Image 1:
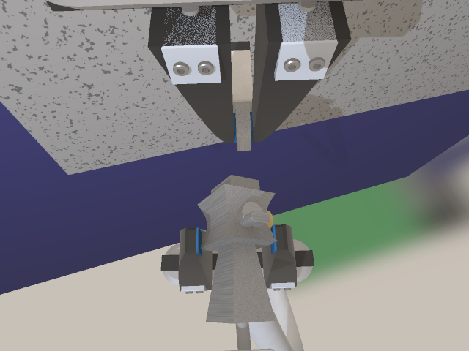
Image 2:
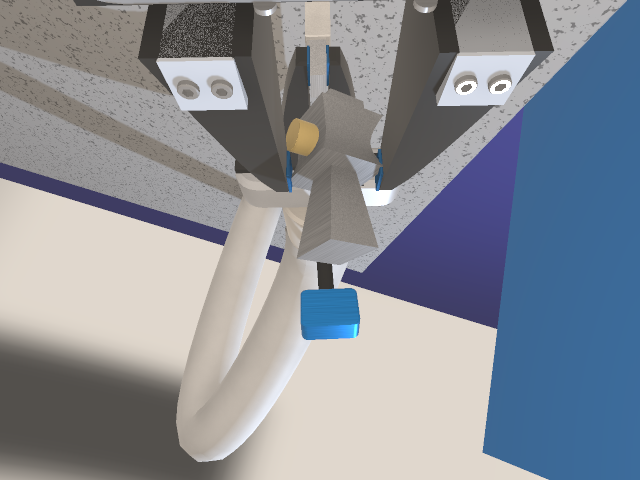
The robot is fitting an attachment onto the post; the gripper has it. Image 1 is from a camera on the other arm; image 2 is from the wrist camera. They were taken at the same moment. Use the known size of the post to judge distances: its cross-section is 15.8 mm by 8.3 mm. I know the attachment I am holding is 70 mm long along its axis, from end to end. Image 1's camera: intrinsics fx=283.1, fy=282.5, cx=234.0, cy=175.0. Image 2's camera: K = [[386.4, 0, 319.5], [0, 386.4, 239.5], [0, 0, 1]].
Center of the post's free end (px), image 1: (243, 144)
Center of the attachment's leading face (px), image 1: (234, 185)
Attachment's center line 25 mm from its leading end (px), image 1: (235, 228)
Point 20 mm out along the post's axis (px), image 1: (245, 175)
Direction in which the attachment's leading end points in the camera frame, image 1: [-0.03, -0.91, 0.42]
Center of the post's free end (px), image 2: (318, 86)
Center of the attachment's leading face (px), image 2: (332, 111)
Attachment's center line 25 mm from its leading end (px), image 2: (333, 157)
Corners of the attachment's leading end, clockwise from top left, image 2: (329, 87), (364, 101), (334, 131), (302, 120)
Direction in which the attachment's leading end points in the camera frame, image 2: [-0.01, -0.94, 0.33]
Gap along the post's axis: 22.5 mm
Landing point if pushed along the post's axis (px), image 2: (331, 73)
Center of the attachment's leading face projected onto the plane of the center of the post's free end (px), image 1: (233, 151)

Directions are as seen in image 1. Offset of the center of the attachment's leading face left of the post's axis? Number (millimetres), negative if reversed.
+6.6

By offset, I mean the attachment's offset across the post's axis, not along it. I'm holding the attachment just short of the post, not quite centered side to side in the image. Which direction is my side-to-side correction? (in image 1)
Rightward.

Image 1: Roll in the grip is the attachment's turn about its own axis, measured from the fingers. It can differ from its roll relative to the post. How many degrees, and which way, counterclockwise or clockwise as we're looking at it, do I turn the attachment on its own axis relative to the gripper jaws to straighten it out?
30 degrees counterclockwise

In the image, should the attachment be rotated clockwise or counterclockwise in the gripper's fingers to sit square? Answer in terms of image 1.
counterclockwise

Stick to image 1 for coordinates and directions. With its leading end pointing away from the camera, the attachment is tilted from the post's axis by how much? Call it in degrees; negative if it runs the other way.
+1

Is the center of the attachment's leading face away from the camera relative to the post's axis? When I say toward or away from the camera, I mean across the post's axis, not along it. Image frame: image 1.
Yes

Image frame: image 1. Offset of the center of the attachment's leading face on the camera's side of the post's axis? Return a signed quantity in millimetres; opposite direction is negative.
-8.6

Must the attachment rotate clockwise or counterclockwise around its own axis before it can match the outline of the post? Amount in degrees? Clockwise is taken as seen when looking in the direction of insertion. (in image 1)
Counterclockwise, 30 degrees

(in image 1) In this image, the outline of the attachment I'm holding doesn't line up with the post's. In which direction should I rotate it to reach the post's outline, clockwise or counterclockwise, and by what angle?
Counterclockwise, 30°.
